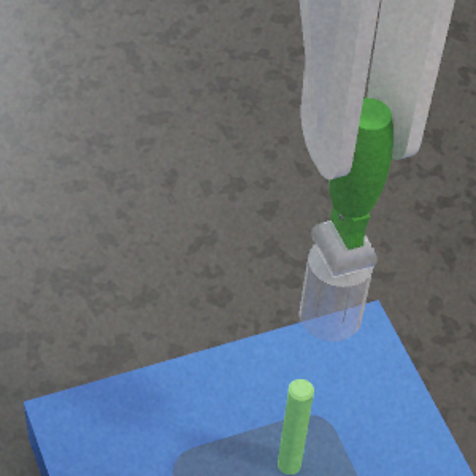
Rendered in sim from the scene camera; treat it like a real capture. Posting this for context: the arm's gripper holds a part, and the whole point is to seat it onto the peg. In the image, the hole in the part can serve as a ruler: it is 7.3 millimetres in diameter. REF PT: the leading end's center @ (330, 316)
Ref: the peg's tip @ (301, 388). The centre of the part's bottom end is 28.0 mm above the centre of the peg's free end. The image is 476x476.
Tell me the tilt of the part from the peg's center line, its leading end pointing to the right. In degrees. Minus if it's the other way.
-1
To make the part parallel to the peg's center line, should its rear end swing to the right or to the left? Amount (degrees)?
left, 1°
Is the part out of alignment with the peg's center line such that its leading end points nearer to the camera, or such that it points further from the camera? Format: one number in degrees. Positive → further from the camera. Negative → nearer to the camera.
-1
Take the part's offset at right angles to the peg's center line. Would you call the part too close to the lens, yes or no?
No
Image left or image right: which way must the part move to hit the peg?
Image left
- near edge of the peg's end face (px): (300, 396)
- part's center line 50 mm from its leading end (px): (356, 181)
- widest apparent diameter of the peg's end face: 20 px
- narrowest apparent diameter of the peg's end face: 17 px
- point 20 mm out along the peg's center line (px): (308, 345)
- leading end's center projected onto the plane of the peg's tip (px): (319, 378)
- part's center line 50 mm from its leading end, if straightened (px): (353, 184)
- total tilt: 1°
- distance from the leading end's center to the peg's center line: 6.0 mm
